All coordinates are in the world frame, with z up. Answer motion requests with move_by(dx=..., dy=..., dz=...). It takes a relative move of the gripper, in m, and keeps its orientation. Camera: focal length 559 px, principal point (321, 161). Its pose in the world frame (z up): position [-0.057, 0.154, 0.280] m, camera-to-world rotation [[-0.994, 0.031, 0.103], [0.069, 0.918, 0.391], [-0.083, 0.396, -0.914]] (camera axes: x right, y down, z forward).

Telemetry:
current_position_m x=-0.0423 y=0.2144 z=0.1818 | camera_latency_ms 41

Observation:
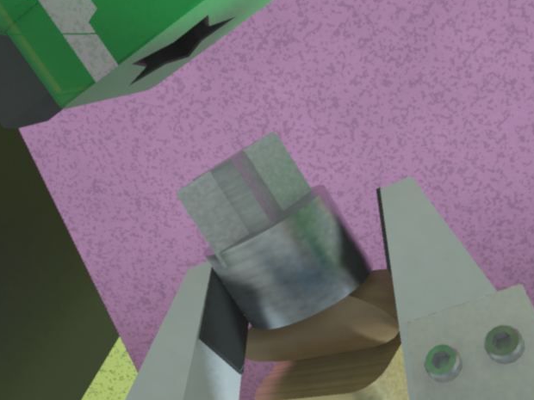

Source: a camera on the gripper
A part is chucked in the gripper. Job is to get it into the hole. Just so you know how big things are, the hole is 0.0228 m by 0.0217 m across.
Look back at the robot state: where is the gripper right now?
x=-0.0423 y=0.2144 z=0.1818
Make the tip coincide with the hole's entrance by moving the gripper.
move_by(dx=0.0058, dy=-0.0216, dz=-0.0024)
